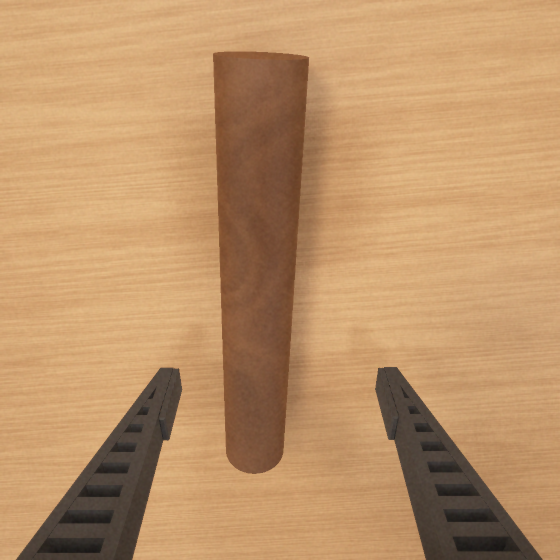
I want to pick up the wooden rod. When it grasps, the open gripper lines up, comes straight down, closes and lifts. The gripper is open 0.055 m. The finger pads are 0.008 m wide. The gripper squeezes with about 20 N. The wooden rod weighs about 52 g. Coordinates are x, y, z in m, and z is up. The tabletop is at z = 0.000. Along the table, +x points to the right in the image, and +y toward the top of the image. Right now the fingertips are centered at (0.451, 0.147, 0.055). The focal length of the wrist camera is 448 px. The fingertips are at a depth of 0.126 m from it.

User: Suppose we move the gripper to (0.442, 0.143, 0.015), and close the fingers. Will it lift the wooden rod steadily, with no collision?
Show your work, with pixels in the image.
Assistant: Open fingertips: (178, 309) and (329, 309)
Their height above the table: 0.015 m
Way in: clear.
The fingers overlap it by 0.011 m from their tips.
Width at the pads: 0.025 m
Once gripped, the pads press on it about 15° from head-on.
Weight: about 52 g
Center of mass: (257, 300), 0.003 m horizontally from the middle of where it's gripped
The pads can hold that.
Answer: Yes

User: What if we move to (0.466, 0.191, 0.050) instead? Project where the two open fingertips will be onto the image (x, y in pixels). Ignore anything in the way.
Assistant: (223, 225) and (450, 224)

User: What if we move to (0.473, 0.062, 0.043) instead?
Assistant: (264, 514) and (401, 514)
